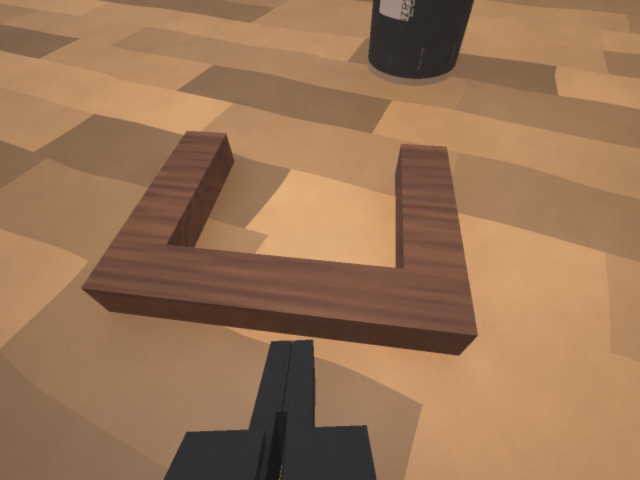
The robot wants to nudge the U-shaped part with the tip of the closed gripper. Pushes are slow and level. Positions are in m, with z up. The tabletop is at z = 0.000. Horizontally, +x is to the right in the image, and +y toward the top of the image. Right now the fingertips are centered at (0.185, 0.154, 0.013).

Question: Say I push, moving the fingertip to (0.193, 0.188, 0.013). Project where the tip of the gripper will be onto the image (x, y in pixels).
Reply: (319, 270)

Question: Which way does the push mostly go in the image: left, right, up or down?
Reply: up

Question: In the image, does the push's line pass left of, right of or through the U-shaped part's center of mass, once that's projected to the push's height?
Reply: Right of it

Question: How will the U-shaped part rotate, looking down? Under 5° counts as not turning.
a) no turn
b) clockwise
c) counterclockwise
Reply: c
